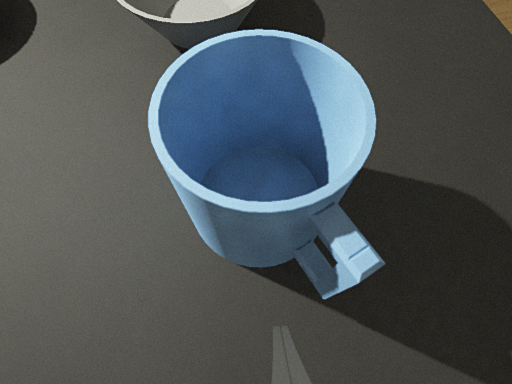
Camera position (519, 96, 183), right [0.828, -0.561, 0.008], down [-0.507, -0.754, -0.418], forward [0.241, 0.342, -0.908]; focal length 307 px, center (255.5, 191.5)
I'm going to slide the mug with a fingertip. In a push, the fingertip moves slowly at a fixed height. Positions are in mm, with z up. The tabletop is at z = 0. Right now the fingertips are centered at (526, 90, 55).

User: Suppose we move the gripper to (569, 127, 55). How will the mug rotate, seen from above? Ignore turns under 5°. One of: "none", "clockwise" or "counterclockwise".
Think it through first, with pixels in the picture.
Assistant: The push goes from (279, 336) to (307, 203).
In the picture, it goes mostly up.
The center of mass is at (265, 181). Projected to the push's height, it's at (266, 165).
The push's line passes right of the center of mass.
Pushing up, right of the center of mass, turns it counterclockwise.
Answer: counterclockwise

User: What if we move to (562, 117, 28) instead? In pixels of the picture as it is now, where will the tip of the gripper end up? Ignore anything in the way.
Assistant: (300, 244)

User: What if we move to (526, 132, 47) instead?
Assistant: (222, 250)

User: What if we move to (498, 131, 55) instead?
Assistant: (163, 287)

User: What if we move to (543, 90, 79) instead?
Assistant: (327, 306)

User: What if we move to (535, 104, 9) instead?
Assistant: (269, 301)

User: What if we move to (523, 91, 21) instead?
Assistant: (266, 336)

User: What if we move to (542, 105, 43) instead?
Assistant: (286, 282)
